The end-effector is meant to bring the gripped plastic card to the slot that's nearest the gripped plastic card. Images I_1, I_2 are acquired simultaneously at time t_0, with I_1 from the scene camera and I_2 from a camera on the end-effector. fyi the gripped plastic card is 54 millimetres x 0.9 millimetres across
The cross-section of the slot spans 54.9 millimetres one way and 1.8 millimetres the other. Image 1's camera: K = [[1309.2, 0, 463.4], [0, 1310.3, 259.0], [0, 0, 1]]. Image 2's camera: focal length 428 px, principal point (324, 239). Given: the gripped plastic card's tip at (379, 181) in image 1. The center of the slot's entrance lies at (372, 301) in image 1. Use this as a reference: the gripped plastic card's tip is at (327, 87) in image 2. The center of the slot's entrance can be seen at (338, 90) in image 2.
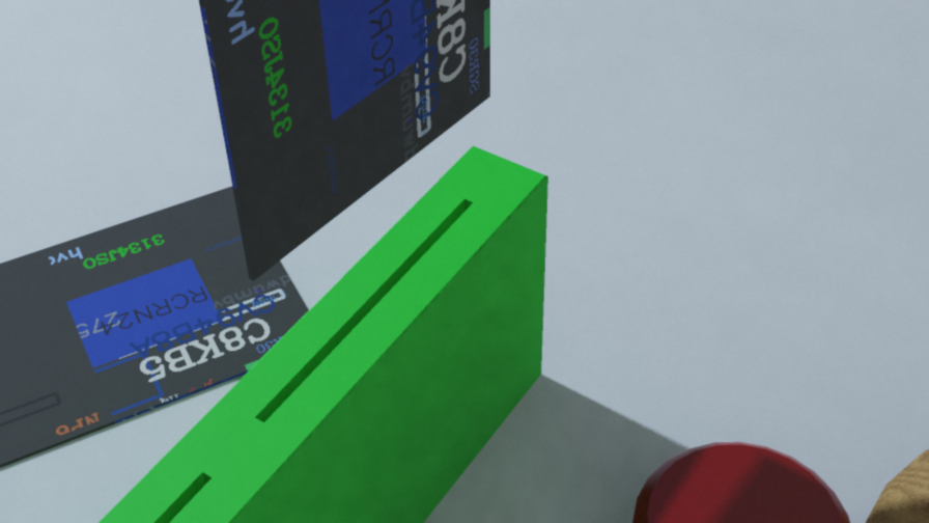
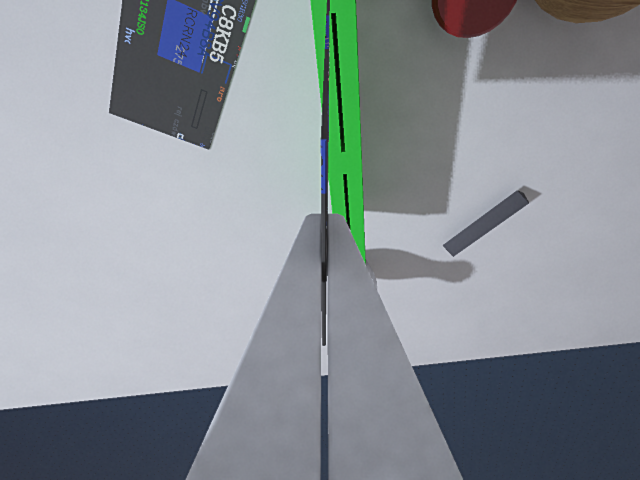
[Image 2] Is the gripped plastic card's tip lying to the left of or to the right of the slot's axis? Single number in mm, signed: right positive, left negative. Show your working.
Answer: Tip at (327, 87), slot at (338, 90)
Gap along the axis ≈ 16.7 mm
Pushed straight in, it lands at (327, 68)
Its miss has a component of 10.5 px left
Scale that way ≈ 2.64 px/mm
Offset = 10.5 / 2.64 = 4.0 mm
So: -4.0
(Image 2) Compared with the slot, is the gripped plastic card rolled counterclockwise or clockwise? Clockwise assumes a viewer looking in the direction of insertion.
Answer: clockwise
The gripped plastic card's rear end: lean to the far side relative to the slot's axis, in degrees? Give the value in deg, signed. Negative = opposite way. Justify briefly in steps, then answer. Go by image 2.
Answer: If it were straight, the gripped plastic card would be seen about 23° from end-on
It's seen about 22° from end-on
Its rear end leans 23 - 22 = 1° to the near side, so its tip points to the far side
So: -1
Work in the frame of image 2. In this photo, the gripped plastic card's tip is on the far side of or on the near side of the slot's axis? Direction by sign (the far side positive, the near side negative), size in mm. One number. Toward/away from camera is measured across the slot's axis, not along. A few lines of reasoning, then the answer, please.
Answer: Image 2: tip at (327, 87), slot at (338, 90)
Image 1: tip at (379, 181), slot at (372, 301)
Let g be the gap along the axis, d the offset away from image 2's camera, and s the offset to the right in image 2
s ≈ -4.0 mm
In image 2 it looks -1.1 mm out along the axis: 0.4 g + 0.91 d + 0.03 s = -1.1
In image 1 it looks 18.0 mm out along the axis: 0.69 g - 0.53 d - 0.49 s = 18.0
Solving: g = 16.8 mm, d = -8.4 mm
So: -8.4
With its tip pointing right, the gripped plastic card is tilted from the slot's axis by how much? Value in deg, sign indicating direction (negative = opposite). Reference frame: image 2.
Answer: 1
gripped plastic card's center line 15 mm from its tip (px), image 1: (372, 101)
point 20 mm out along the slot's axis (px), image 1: (362, 207)
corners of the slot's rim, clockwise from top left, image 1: (462, 200), (471, 204), (266, 420), (257, 414)
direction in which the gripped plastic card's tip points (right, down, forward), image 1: [0.02, 0.73, 0.69]
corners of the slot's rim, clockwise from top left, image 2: (330, 15), (336, 14), (345, 150), (341, 151)
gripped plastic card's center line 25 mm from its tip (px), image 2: (327, 121)
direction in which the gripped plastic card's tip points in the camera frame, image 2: [0.02, -0.67, 0.75]
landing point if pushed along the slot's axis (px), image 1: (385, 259)
